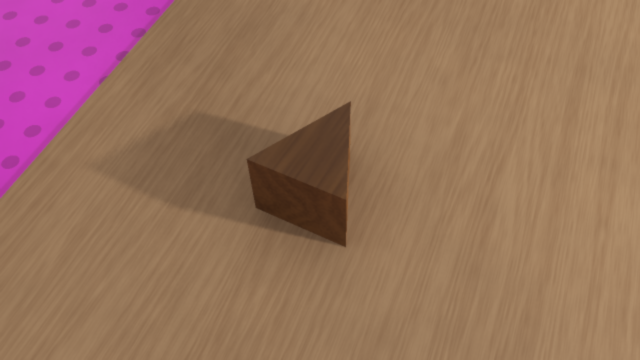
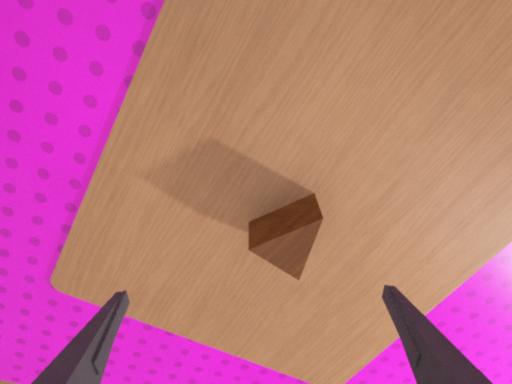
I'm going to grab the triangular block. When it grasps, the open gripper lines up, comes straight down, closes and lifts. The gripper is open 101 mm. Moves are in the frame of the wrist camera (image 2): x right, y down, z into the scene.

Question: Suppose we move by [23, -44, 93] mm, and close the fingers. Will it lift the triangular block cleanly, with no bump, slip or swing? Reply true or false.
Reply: false

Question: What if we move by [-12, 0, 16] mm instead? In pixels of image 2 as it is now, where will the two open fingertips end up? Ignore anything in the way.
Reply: [115, 285] and [342, 280]

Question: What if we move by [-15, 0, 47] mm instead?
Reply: [134, 268] and [321, 264]

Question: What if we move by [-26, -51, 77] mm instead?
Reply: [133, 176] and [295, 173]

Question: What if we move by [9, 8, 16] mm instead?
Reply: [162, 302] and [388, 297]

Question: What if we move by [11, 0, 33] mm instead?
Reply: [176, 275] and [380, 270]

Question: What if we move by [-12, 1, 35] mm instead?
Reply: [131, 275] and [333, 271]

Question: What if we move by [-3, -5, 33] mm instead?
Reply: [148, 266] and [352, 262]
